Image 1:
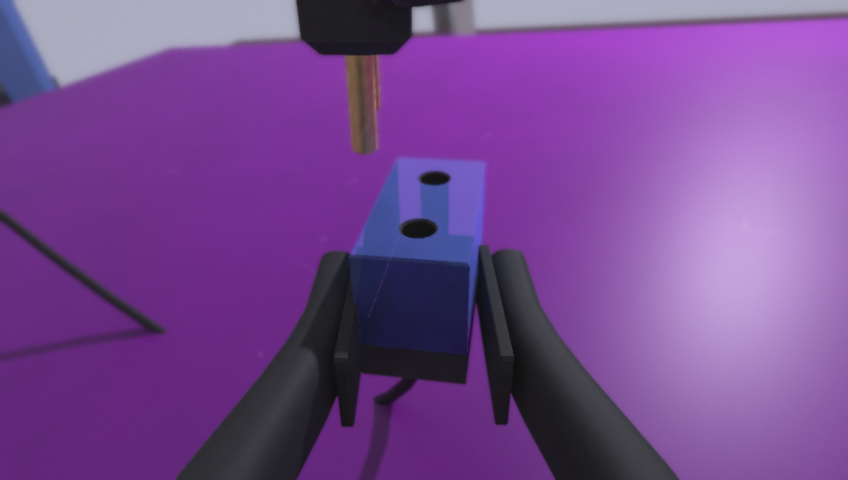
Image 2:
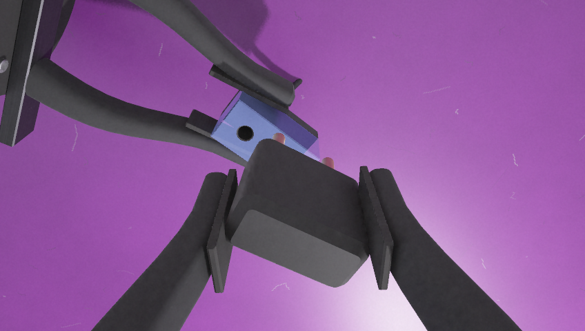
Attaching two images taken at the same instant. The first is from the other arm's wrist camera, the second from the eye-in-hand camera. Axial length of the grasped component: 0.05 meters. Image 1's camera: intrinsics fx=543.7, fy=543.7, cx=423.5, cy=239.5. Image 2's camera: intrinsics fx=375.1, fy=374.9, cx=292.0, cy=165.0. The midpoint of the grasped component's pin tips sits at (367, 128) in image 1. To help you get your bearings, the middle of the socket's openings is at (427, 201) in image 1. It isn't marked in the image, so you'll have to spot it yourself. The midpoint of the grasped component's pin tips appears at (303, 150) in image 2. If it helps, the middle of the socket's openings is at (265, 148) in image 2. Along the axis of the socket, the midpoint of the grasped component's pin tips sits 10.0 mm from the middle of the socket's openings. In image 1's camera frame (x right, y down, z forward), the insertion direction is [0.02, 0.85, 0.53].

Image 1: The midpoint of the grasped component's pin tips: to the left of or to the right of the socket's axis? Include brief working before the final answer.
Tip at (367, 128), socket at (427, 201)
Gap along the axis ≈ 10.0 mm
Pushed straight in, it lands at (371, 177)
Its miss has a component of 54.6 px left
Scale that way ≈ 5.36 px/mm
Offset = 54.6 / 5.36 = 10.2 mm
Answer: left
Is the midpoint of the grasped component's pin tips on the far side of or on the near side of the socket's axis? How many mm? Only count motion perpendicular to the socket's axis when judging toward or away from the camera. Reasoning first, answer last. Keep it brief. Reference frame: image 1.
Image 1: tip at (367, 128), socket at (427, 201)
Image 2: tip at (303, 150), socket at (265, 148)
Let g be the gap along the axis, d the offset away from image 1's camera, and s the offset to the right in image 1
s ≈ -10.2 mm
In image 1 it looks 13.5 mm out along the axis: 0.88 g + 0.47 d + 0.03 s = 13.5
In image 2 it looks 12.8 mm across the axis (right is positive): 0.97 d - 0.26 s = 12.8
Solving: g = 10.1 mm, d = 10.5 mm
Answer: 10.5 mm to the far side
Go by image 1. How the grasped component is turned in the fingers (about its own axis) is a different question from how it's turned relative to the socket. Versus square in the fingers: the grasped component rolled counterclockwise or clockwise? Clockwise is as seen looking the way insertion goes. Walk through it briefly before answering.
Across its tip, its midline runs from (356, 128) to (378, 128)
Square in the fingers, that would run from (357, 130) to (377, 126)
So it's rolled about 29° clockwise
Answer: clockwise
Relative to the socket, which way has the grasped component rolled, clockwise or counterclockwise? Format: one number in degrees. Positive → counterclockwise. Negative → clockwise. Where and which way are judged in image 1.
11
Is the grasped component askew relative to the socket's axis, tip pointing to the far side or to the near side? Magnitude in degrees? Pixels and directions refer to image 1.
2° to the far side
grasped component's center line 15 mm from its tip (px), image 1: (362, 45)
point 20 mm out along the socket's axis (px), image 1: (425, 90)
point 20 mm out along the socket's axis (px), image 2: (260, 175)
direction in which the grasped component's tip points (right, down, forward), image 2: [0.06, -0.50, 0.87]
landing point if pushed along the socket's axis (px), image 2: (303, 137)
